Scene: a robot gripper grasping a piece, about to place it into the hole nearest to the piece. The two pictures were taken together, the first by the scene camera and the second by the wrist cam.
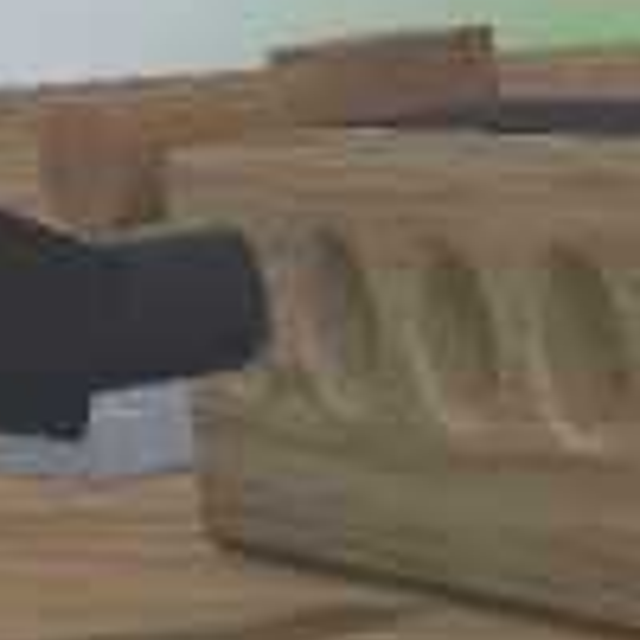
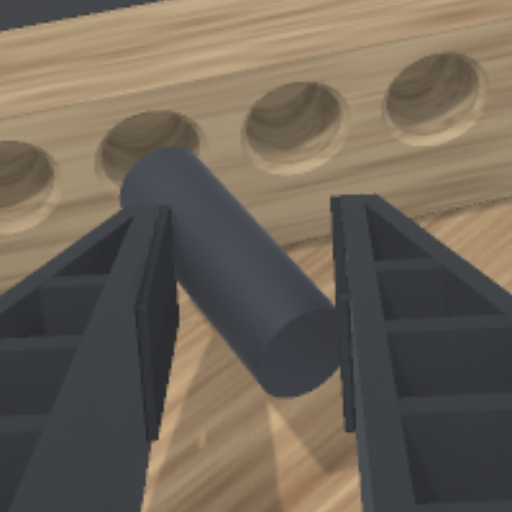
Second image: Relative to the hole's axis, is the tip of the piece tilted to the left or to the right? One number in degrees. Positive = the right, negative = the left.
-16
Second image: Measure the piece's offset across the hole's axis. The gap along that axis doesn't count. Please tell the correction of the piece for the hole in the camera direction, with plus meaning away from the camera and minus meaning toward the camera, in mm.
+3.2 mm
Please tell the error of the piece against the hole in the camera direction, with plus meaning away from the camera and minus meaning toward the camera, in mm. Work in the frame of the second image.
-3.2 mm
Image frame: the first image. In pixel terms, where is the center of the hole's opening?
(336, 322)
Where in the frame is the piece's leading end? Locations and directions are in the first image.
(219, 300)
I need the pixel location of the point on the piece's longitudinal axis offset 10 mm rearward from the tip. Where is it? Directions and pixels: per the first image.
(122, 315)
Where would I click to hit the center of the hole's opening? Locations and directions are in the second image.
(152, 158)
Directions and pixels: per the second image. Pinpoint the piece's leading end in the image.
(161, 187)
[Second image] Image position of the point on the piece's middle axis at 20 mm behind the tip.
(239, 277)
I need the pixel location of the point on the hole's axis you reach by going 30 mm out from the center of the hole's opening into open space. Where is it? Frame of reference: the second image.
(198, 316)
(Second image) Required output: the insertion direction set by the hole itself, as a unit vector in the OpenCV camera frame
[-0.23, -0.56, 0.80]
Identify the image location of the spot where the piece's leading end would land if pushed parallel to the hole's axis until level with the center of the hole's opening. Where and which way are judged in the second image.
(148, 139)
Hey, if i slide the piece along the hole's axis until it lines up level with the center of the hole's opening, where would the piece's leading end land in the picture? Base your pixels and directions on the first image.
(330, 282)
